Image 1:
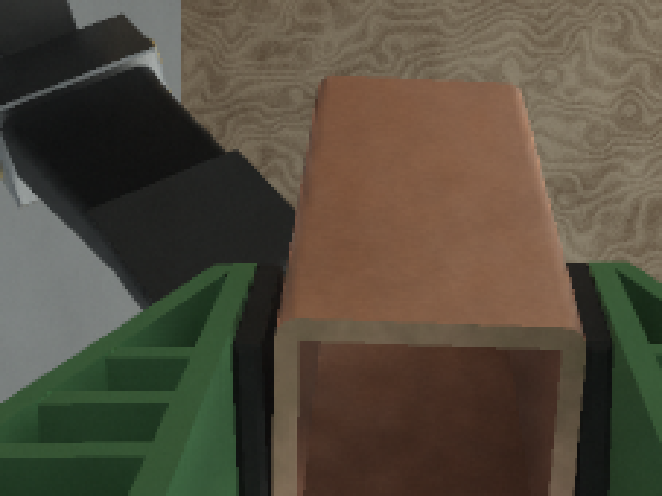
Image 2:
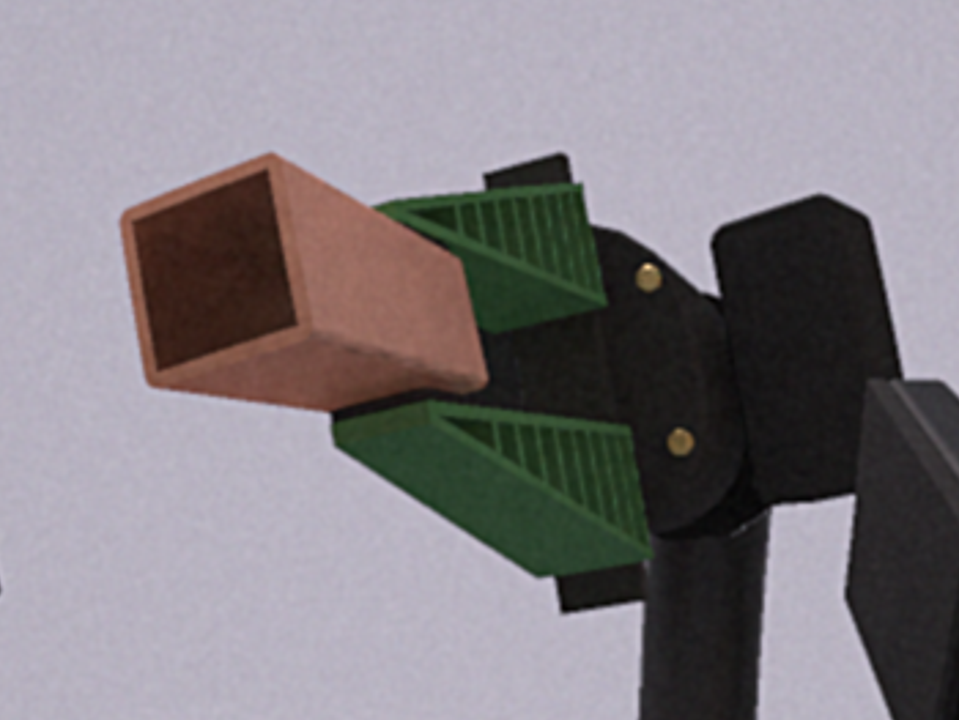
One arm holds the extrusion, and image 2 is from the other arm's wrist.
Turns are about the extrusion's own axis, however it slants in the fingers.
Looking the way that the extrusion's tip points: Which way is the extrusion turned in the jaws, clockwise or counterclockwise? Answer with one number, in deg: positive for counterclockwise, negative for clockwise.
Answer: -3
